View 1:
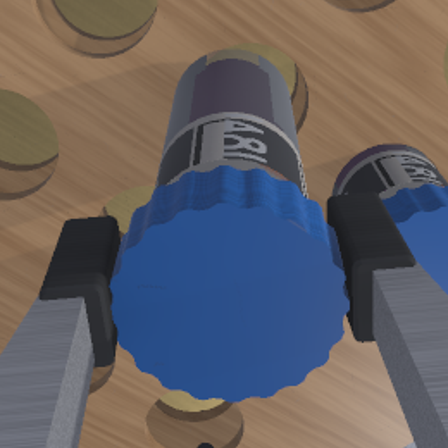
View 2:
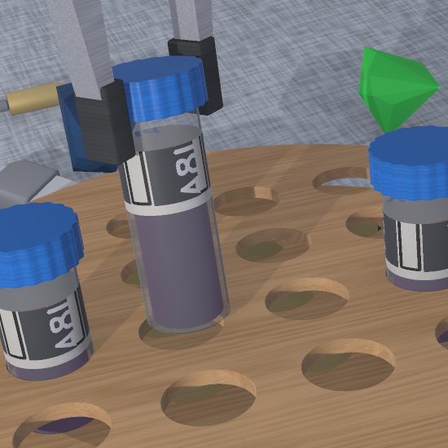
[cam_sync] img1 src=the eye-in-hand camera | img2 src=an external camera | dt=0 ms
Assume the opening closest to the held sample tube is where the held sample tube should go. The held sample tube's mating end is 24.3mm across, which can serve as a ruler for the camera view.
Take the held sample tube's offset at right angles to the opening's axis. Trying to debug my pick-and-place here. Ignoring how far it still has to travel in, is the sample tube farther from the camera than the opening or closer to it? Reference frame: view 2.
Farther
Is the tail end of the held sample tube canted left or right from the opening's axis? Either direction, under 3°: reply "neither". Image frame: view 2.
neither
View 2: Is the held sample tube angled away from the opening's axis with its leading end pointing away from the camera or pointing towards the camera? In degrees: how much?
towards, 6°
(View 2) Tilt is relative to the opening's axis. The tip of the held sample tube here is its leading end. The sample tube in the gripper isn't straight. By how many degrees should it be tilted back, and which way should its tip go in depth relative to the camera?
6°, tip away from the camera
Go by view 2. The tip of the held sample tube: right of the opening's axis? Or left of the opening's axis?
right
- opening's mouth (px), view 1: (249, 102)
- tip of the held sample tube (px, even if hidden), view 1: (232, 104)
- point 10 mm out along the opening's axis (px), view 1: (253, 115)
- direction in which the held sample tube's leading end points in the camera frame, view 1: [0.00, -0.46, 0.89]
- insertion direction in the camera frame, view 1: [-0.05, -0.39, 0.92]
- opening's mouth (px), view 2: (181, 326)
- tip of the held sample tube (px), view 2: (189, 316)
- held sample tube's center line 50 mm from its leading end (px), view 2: (160, 153)
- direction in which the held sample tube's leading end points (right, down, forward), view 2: [0.14, 0.93, 0.35]
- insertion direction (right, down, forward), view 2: [0.11, 0.89, 0.44]
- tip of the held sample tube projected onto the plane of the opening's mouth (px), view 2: (190, 320)
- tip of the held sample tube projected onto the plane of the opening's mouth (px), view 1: (232, 102)
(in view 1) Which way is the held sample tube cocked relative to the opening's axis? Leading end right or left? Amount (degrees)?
right, 4°
